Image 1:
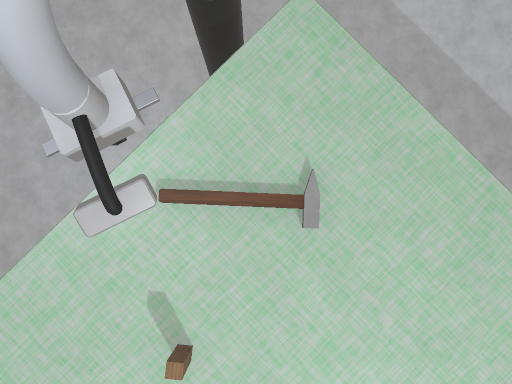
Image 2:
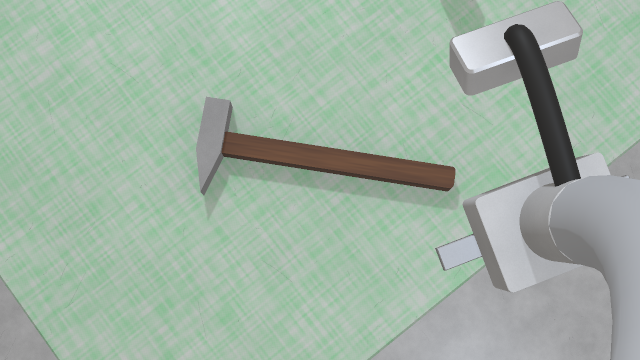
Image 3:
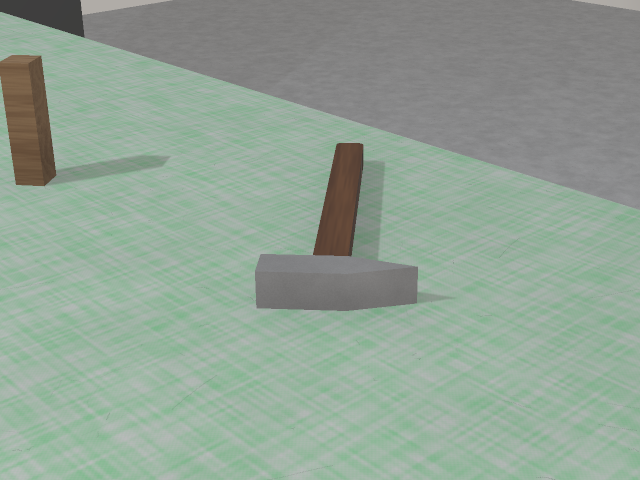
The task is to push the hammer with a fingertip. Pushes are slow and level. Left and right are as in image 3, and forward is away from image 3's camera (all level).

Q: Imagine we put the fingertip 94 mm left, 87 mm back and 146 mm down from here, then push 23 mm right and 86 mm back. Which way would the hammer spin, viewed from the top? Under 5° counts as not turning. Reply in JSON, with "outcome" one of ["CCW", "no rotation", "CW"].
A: {"outcome": "CW"}
